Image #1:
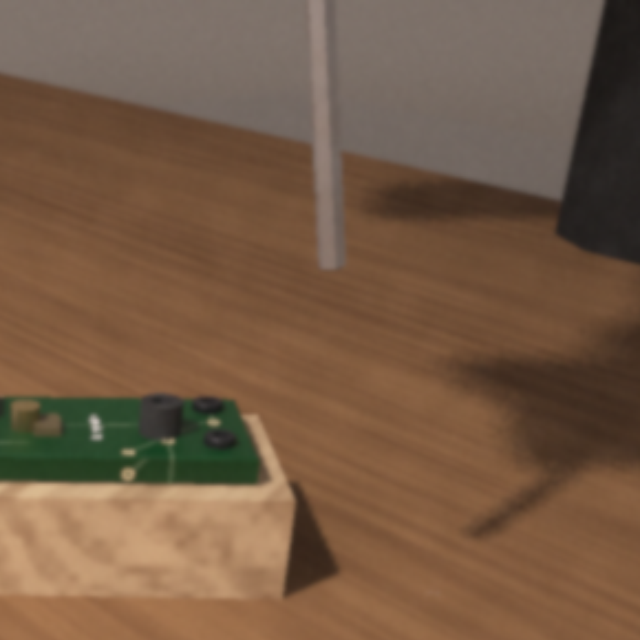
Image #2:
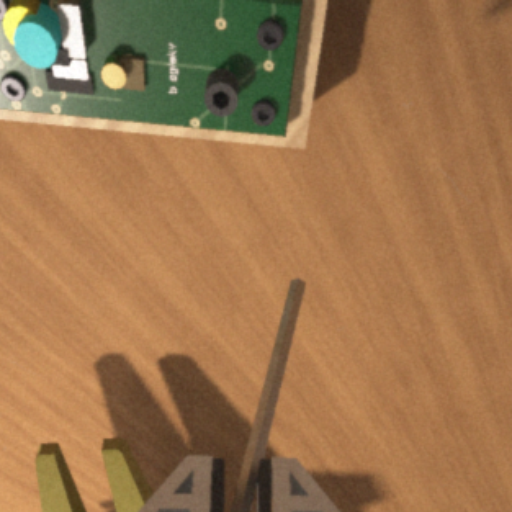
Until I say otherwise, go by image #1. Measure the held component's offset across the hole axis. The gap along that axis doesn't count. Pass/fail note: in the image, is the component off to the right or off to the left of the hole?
Off to the right
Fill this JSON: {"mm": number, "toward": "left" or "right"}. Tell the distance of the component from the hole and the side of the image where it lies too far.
{"mm": 21.9, "toward": "right"}
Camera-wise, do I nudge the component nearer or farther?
farther
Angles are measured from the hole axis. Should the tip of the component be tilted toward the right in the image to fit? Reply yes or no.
no
